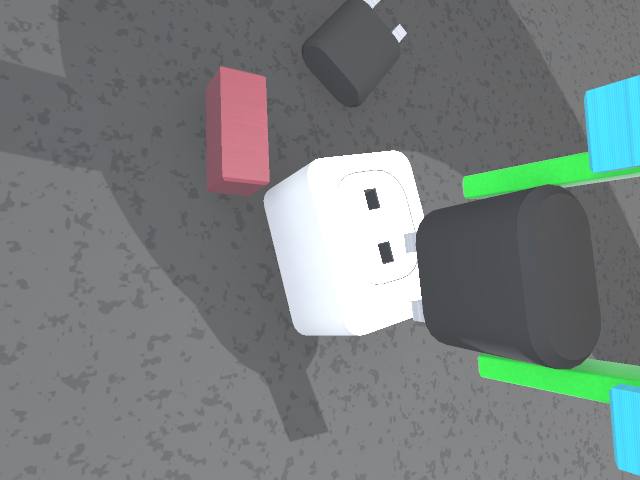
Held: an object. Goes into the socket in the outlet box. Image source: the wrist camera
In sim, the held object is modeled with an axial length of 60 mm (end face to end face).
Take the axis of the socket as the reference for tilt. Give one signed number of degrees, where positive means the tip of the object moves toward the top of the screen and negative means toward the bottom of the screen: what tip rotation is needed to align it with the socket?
-3.9

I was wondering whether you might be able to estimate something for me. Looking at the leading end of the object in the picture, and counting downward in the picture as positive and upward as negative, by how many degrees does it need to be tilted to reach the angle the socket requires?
+3.9°

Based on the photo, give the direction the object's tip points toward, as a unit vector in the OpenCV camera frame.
[-0.35, 0.06, 0.93]

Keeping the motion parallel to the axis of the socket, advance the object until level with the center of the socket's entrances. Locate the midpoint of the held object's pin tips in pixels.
(362,284)

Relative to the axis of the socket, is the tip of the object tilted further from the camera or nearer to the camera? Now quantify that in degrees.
further, 10.6°

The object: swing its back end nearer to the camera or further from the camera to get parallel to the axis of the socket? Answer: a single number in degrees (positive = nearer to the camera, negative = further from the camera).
-10.6

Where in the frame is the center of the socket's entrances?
(379,225)

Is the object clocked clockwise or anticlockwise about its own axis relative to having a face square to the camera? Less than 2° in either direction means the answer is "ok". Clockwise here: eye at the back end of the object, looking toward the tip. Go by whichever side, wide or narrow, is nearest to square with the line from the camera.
anticlockwise

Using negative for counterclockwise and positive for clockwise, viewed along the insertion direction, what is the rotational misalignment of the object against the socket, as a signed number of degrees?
+6.8°

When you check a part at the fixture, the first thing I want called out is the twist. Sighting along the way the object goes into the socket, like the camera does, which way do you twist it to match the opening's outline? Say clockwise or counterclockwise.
counterclockwise

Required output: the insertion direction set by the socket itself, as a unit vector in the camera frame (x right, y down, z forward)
[-0.50, 0.16, 0.85]

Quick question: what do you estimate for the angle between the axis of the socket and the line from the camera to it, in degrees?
39.4°

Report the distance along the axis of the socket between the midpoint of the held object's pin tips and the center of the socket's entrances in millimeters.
28.3 mm

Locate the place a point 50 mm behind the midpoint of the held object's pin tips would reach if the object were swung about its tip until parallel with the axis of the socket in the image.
(553,253)

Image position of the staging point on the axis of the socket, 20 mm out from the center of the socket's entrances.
(412,214)

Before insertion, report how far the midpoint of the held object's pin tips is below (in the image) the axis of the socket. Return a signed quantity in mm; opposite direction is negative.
20.6

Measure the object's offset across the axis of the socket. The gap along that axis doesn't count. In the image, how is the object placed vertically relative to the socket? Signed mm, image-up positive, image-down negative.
-20.6 mm

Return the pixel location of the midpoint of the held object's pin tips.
(412,276)

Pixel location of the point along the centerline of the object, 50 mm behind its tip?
(531,276)

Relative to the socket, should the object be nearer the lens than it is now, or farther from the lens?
Farther

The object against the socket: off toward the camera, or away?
toward the camera
